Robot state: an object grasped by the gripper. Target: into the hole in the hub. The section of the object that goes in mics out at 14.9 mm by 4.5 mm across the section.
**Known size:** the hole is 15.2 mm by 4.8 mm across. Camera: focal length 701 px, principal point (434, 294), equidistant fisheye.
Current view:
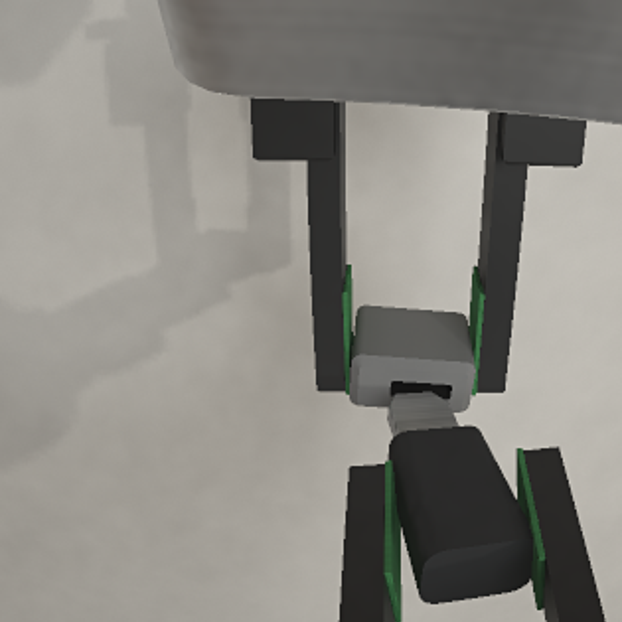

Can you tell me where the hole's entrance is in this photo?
(420, 390)
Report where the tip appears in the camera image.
(413, 397)
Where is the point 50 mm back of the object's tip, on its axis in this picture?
(472, 552)
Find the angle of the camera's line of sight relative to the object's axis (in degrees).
39.7°
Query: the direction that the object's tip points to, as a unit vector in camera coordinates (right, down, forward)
[-0.25, -0.48, 0.84]
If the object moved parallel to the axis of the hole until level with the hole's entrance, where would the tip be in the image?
(412, 390)
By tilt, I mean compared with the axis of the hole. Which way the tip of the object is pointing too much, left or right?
It points too much to the left.
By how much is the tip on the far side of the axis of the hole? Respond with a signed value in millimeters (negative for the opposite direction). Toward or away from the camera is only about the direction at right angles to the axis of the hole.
-0.3
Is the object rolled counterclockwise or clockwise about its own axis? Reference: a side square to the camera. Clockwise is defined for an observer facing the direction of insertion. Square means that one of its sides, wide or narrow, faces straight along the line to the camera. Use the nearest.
Clockwise
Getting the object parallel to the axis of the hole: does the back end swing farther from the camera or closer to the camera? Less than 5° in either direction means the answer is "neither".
neither
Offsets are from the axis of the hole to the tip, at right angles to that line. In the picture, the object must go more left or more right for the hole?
More right
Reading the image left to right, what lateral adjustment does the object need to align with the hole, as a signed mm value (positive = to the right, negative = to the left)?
+2.0 mm
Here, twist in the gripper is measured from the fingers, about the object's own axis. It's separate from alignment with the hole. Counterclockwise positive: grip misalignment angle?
-11.0°
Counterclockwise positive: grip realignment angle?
+11.0°
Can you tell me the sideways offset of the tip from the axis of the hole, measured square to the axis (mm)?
2.0 mm
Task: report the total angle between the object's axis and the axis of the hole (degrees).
11.8°
